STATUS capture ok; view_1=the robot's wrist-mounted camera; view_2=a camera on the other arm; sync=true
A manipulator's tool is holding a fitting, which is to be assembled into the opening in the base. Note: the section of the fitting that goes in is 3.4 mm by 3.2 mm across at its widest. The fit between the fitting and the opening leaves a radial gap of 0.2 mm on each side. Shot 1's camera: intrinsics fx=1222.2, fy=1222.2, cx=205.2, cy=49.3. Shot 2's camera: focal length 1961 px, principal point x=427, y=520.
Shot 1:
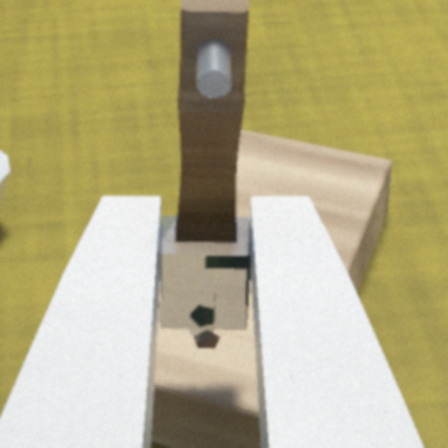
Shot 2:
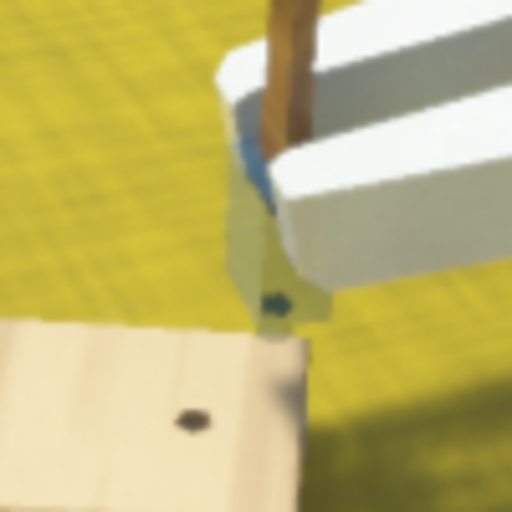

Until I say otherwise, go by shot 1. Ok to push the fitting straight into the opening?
No. Tilt the fitting's top 2° left and 2° to the far side, pivoting on its tip. Twist it 21° clockwise, as seen from its top. Move the fitting 0.05 cm right and 0.77 cm to the far side. Then guide it straight in.
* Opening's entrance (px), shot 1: x=206, y=339
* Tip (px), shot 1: x=202, y=333
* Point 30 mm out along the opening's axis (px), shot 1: x=203, y=172
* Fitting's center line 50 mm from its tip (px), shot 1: x=213, y=17
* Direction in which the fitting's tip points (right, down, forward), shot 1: [-0.03, 0.82, 0.57]
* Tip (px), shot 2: x=274, y=334
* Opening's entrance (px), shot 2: x=194, y=421
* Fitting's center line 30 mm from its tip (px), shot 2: x=291, y=35
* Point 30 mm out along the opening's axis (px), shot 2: x=193, y=146
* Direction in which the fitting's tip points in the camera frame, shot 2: [-0.10, 0.79, 0.61]
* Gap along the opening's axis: 0.91 cm
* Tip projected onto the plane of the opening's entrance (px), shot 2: x=272, y=410
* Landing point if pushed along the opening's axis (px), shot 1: x=203, y=381
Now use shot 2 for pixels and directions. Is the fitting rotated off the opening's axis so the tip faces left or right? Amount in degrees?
Left, 1°
